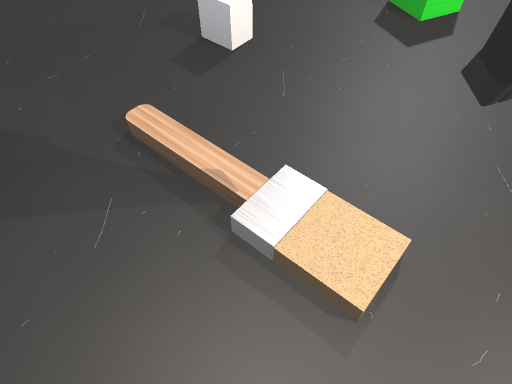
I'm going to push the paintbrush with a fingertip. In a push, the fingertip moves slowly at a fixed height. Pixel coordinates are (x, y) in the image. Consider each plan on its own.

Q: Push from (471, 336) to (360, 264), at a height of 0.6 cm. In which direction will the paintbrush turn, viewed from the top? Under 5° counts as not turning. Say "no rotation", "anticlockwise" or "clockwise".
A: no rotation

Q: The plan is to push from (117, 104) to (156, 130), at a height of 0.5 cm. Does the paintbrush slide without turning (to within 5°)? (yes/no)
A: yes

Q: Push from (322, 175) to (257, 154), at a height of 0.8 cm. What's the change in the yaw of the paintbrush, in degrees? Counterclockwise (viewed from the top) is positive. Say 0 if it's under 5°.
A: 0

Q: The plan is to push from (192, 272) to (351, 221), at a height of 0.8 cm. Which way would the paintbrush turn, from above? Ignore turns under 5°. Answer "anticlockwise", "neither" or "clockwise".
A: anticlockwise

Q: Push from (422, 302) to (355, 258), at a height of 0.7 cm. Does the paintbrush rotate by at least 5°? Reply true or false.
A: false
